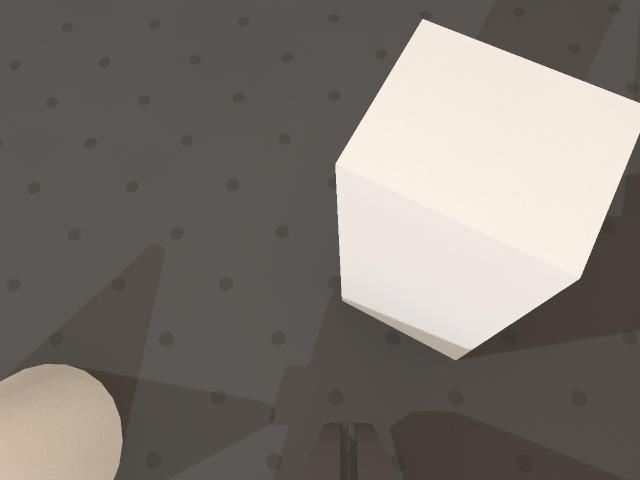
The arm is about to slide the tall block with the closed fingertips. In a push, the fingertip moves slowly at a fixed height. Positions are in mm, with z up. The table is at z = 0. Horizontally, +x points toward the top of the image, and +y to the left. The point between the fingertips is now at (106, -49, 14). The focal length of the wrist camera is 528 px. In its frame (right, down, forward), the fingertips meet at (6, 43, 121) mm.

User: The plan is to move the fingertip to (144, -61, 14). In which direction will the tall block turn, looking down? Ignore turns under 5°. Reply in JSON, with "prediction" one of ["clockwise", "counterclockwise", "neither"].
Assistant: {"prediction": "clockwise"}

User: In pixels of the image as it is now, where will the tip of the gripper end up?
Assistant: (393, 267)

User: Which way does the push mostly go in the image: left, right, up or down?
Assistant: up
